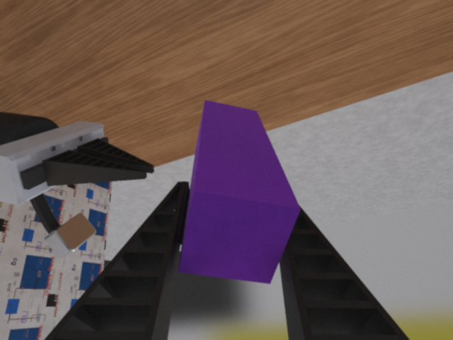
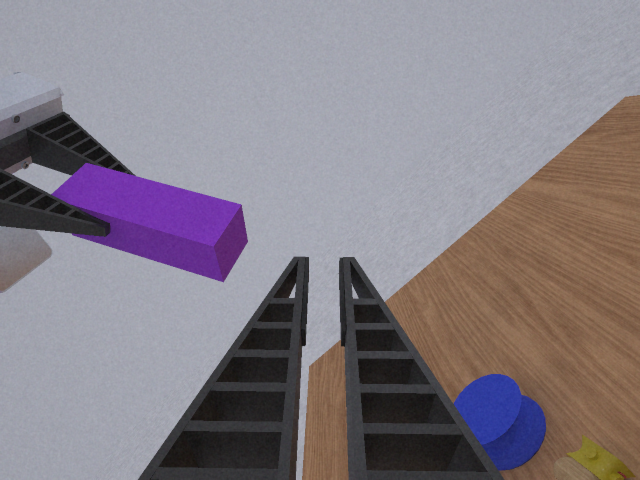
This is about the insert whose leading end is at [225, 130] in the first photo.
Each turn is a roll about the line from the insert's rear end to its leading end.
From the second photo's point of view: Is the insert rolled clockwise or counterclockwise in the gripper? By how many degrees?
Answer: Counterclockwise, 12 deg
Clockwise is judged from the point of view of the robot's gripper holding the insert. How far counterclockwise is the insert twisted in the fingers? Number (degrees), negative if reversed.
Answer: -12
